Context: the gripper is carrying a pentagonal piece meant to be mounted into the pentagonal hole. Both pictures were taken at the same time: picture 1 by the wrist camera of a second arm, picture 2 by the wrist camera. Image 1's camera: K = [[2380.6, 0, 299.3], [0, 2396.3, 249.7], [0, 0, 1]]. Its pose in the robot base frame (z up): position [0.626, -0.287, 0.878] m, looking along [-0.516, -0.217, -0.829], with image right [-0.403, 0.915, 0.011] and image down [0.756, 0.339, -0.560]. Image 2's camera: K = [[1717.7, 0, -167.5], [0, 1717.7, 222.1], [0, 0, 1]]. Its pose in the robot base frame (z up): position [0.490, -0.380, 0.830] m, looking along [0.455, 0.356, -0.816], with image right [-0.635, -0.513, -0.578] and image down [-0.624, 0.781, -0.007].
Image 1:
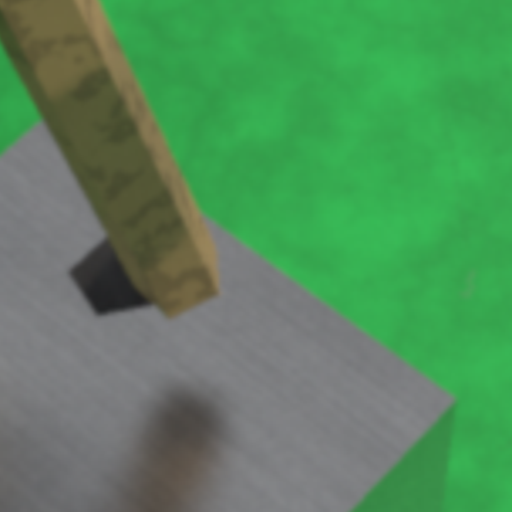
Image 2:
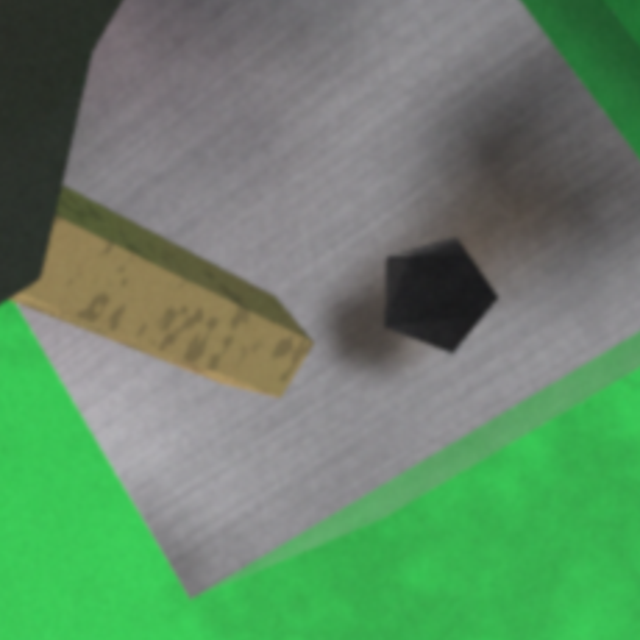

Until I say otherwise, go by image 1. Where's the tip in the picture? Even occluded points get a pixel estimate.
[180, 277]
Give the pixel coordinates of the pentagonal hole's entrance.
[119, 275]
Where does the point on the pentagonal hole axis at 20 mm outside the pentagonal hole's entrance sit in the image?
[107, 149]
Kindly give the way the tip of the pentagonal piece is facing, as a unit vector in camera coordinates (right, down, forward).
[0.20, 0.48, 0.85]
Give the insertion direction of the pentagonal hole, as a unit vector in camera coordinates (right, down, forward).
[-0.01, 0.56, 0.83]
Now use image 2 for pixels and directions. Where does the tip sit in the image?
[262, 348]
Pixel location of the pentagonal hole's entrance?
[435, 294]
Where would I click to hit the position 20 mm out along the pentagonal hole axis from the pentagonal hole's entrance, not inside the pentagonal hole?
[352, 302]
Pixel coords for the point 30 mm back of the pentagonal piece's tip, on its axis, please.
[80, 266]
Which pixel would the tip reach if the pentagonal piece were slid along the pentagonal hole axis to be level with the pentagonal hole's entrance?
[317, 340]
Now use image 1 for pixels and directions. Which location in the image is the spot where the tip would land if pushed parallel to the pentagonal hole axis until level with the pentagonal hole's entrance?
[184, 350]
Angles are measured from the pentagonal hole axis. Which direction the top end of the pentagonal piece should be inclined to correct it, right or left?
It should be inclined to the right.
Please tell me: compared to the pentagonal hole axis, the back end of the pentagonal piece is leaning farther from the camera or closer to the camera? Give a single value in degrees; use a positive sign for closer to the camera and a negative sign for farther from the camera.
3
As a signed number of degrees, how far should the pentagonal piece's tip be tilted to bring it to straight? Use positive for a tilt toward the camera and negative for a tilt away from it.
+3°
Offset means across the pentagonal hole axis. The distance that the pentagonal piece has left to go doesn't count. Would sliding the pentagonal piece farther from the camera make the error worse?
No
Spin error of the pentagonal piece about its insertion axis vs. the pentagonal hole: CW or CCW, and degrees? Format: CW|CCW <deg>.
CCW 9
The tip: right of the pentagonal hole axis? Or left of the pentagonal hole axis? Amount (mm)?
right, 5.6 mm
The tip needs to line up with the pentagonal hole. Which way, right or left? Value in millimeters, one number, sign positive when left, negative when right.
5.6
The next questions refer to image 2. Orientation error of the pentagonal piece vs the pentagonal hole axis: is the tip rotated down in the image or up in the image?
down
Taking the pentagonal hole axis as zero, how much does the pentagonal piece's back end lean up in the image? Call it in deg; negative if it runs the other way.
13
